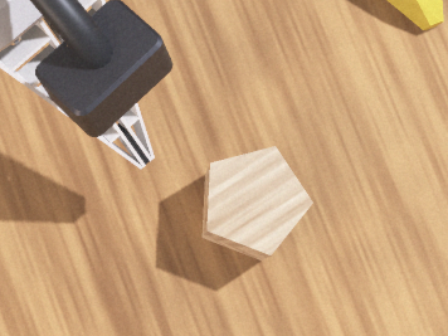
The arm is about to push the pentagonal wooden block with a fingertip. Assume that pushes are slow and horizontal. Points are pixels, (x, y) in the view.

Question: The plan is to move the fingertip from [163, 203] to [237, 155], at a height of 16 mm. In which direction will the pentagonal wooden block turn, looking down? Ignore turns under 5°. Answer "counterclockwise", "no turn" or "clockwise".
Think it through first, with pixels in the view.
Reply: In the view, it goes mostly right.
The center of mass is at [251, 204].
The push's line passes above the center of mass.
Pushing right, above the center of mass, turns it clockwise.
Answer: clockwise
